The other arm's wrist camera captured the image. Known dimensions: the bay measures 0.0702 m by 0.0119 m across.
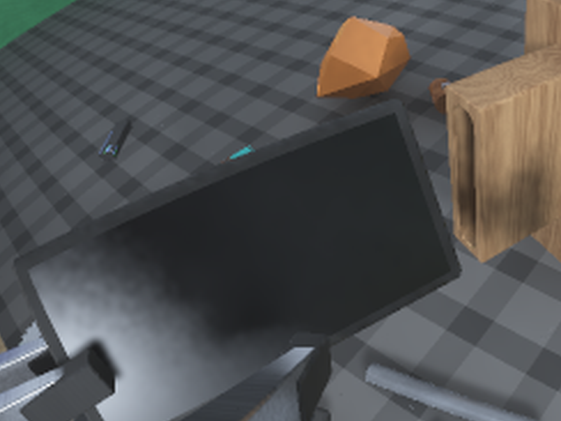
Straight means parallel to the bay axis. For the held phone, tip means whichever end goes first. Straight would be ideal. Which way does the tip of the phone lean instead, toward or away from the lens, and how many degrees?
Away from the lens, 6°
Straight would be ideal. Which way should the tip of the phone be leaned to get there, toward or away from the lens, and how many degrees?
Toward the lens, 6°
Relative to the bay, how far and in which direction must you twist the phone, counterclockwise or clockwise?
Twist it 36° clockwise.
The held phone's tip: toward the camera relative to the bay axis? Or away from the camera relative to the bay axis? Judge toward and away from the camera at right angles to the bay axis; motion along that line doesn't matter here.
Toward
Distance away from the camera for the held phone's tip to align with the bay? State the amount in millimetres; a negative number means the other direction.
13.0
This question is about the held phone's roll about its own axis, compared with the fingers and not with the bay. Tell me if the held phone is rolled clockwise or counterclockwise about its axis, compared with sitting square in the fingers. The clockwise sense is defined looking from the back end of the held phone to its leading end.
Counterclockwise
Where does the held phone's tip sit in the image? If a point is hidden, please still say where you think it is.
(429, 188)
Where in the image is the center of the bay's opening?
(465, 183)
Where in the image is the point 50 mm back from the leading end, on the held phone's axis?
(300, 247)
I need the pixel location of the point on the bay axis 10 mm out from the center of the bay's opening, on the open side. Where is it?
(444, 194)
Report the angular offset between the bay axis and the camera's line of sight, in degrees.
65°
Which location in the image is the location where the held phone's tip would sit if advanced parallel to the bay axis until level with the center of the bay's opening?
(473, 166)
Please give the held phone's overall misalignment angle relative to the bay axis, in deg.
7°
